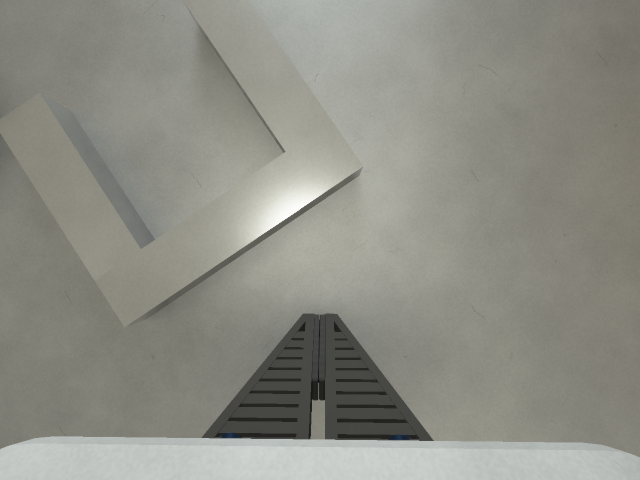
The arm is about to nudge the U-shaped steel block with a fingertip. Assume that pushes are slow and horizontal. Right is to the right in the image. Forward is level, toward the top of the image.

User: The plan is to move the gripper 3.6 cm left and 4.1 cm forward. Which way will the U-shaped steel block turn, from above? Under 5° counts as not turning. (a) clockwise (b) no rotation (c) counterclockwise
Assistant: b
